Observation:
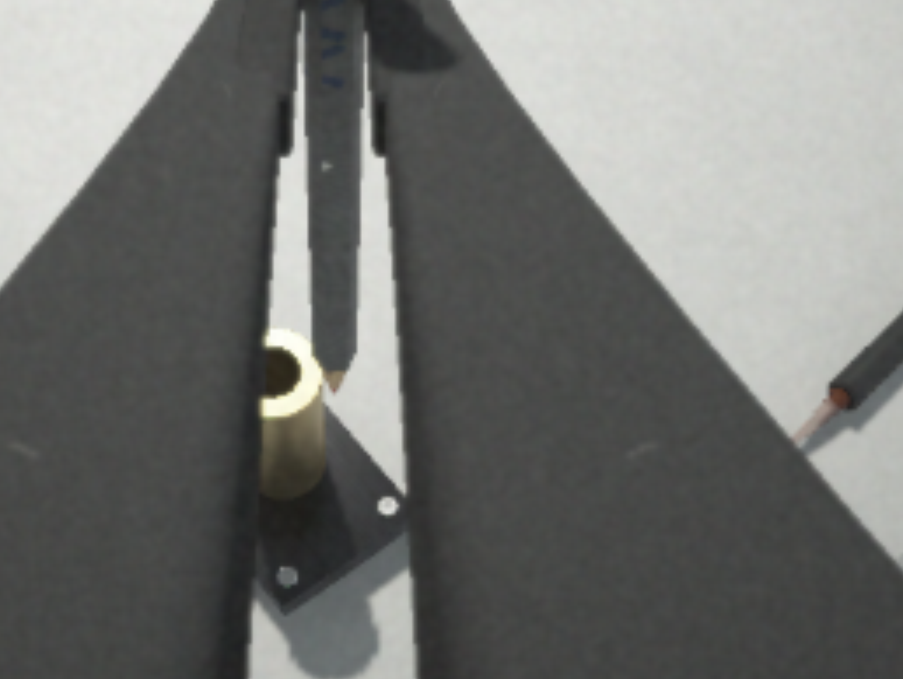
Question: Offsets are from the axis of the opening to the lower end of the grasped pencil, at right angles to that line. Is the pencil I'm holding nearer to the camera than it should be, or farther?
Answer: It's nearer than it should be.
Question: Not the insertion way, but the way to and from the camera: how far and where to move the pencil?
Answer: 14 mm farther from the camera
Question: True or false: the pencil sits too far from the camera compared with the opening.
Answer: False
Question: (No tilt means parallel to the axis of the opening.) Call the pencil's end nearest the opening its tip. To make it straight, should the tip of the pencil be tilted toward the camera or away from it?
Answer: The tip should be tilted 6° away from the camera.
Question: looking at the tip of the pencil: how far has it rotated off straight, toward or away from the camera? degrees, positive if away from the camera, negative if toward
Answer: -6°
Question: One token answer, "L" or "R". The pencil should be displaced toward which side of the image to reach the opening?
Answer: L
